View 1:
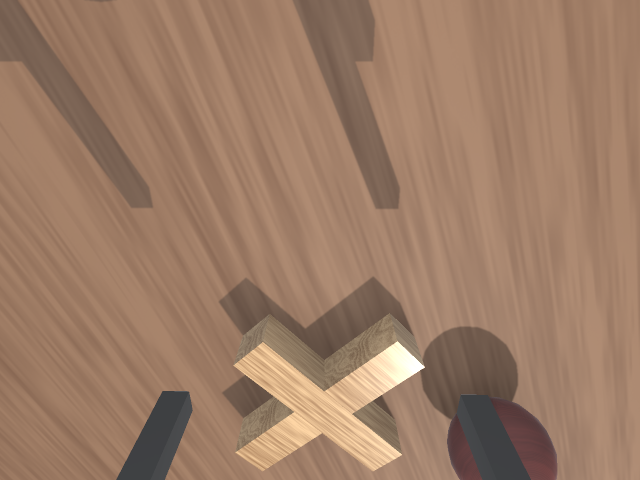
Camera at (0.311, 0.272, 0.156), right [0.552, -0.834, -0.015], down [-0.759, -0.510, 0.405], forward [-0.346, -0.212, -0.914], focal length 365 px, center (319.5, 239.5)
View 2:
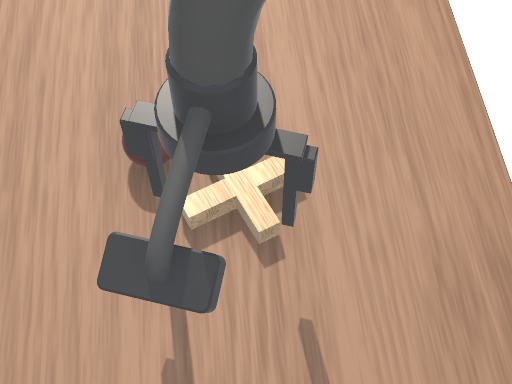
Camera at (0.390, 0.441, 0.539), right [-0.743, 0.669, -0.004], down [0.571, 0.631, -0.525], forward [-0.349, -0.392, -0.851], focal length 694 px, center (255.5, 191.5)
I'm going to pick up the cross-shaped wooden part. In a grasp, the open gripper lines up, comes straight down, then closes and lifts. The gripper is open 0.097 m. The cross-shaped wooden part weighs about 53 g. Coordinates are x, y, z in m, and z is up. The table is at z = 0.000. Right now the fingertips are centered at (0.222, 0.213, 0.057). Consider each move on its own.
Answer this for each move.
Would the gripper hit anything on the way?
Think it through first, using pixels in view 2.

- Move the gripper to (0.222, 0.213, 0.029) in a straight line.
Path of the gripper's tip: (224, 207) to (225, 224)
Height above the table: 0.057 m to 0.029 m
Nothing is in the way.
Answer: No

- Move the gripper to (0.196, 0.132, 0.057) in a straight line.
Path of the gripper's tip: (224, 207) to (186, 130)
Height above the table: 0.057 m to 0.057 m
Nothing is in the way.
Answer: No
